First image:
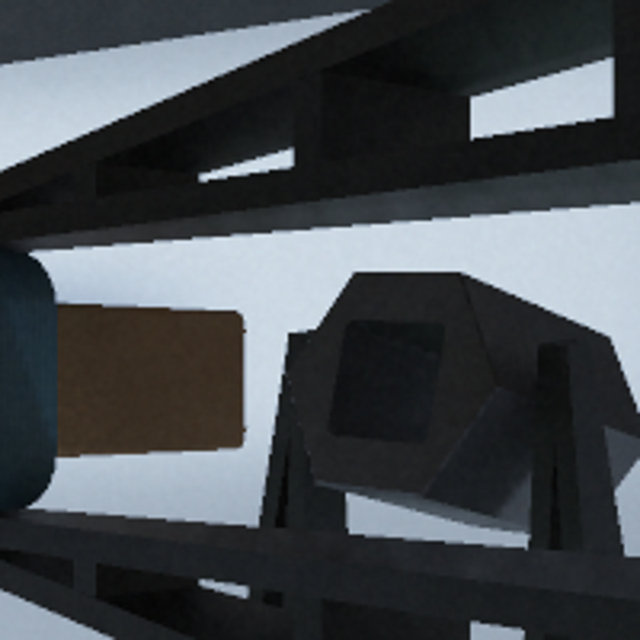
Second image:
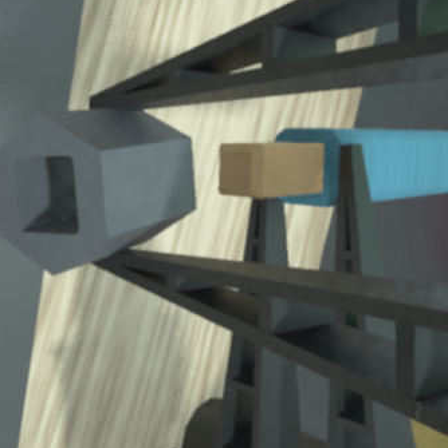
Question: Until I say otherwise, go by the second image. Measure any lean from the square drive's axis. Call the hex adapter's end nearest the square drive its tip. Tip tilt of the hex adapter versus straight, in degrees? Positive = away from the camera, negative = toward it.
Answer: +12°
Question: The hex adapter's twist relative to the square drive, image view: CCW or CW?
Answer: CCW
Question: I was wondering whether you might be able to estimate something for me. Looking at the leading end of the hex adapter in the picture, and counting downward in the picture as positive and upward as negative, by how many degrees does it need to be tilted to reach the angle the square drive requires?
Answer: +5°
